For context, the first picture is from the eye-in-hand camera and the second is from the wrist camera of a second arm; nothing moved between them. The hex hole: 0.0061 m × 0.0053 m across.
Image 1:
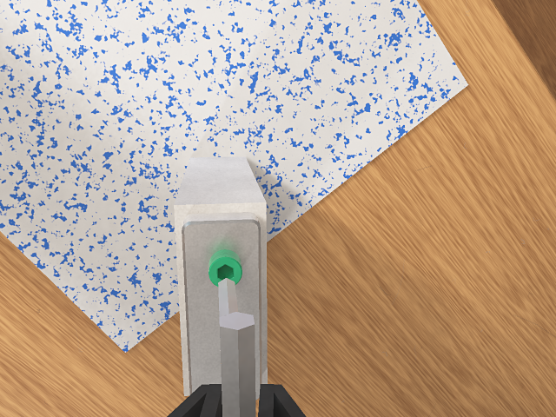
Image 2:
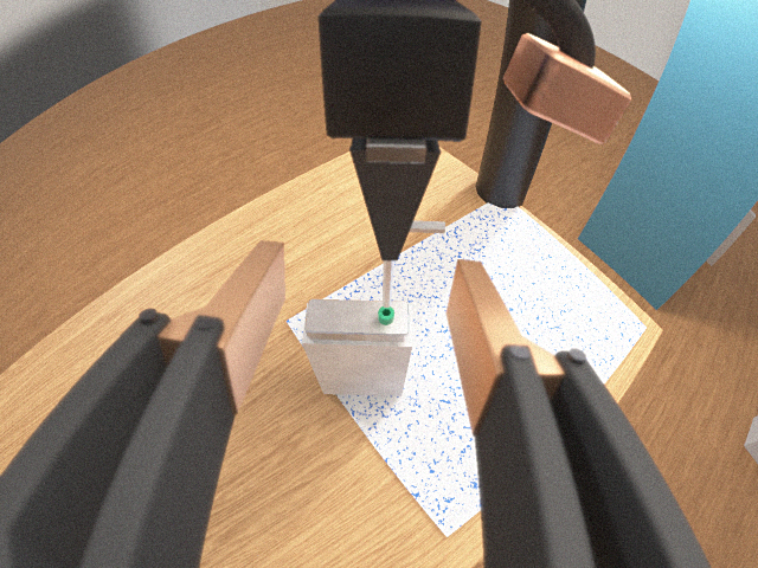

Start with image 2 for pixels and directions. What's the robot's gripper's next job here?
It's lined up and straight, so guide it straight in.
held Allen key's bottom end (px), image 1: (226, 286)
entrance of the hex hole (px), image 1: (225, 273)
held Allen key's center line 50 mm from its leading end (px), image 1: (233, 379)
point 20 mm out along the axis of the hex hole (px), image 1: (227, 298)
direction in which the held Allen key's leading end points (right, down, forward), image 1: [-0.13, -0.24, 0.96]
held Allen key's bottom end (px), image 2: (386, 304)
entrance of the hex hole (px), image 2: (386, 312)
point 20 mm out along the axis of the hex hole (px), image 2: (387, 296)
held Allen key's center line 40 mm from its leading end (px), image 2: (388, 268)
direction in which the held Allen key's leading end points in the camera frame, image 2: [-0.01, 0.55, 0.84]
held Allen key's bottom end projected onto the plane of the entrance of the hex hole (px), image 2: (386, 312)
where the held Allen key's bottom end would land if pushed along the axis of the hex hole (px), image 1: (225, 273)

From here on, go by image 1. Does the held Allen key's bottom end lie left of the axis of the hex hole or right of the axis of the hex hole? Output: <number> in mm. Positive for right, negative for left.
0.0

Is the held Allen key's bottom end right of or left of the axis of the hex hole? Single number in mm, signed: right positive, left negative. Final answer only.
0.0

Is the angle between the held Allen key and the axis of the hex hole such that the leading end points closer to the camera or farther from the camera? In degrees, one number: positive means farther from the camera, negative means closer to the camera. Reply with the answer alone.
0
